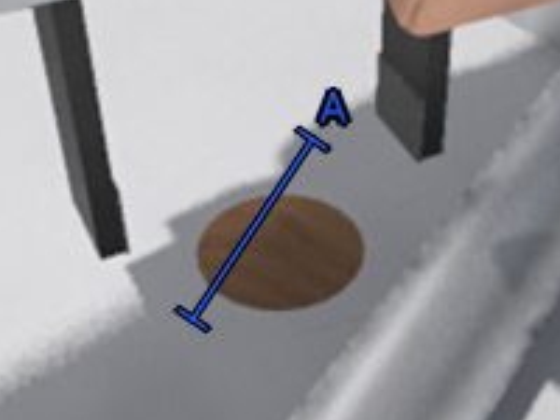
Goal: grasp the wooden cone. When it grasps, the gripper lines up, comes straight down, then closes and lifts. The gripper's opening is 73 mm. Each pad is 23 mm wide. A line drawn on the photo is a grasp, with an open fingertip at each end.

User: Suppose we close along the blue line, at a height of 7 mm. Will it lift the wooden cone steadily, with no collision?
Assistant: No
